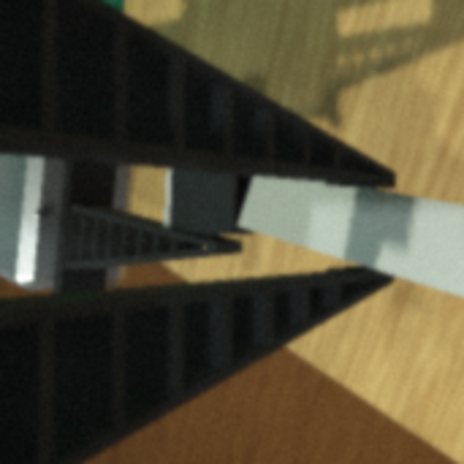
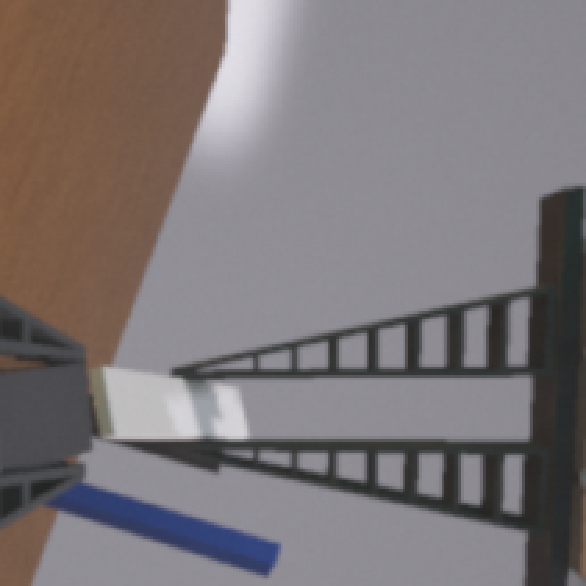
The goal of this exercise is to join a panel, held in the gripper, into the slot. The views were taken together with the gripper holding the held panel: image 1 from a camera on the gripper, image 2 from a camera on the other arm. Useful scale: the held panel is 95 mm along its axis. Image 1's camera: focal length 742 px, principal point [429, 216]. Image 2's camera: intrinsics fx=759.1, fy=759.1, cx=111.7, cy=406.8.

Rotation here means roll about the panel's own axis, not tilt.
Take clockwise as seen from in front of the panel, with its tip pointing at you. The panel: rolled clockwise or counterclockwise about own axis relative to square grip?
counterclockwise

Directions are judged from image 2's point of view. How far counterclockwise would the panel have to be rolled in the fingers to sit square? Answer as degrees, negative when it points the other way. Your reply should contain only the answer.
-15

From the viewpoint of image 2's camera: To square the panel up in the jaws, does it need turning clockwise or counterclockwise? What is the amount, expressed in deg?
clockwise, 15 degrees

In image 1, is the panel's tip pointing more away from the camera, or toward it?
away

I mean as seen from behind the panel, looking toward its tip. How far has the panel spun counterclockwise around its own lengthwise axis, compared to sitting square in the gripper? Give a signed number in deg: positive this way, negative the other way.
-15
